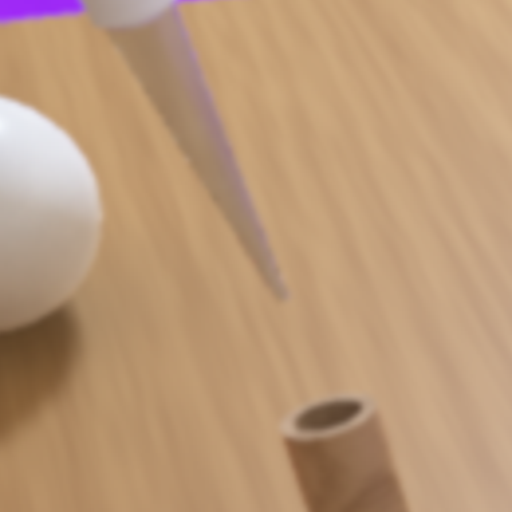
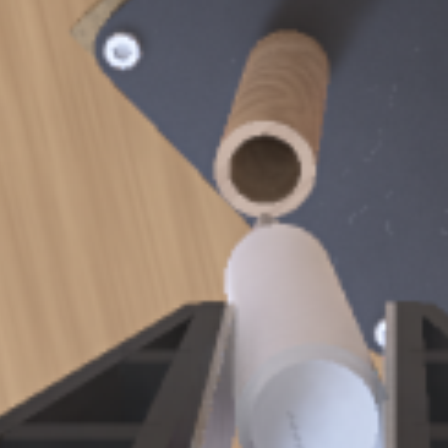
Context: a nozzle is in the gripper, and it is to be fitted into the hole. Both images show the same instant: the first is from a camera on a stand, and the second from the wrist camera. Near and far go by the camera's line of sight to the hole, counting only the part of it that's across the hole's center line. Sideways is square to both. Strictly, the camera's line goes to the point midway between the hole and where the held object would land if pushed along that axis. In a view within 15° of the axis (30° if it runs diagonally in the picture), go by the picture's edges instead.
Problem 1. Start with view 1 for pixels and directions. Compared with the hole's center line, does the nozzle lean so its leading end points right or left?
right
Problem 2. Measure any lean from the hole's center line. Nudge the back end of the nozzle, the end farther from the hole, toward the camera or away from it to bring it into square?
Away from it
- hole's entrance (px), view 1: (328, 415)
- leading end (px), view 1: (282, 297)
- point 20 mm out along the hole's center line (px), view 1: (287, 288)
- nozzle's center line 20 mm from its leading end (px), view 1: (221, 176)
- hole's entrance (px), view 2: (264, 169)
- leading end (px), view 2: (264, 219)
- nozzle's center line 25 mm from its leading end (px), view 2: (271, 248)
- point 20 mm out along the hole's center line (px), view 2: (254, 214)
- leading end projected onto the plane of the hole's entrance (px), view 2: (273, 177)
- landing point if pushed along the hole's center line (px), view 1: (320, 413)
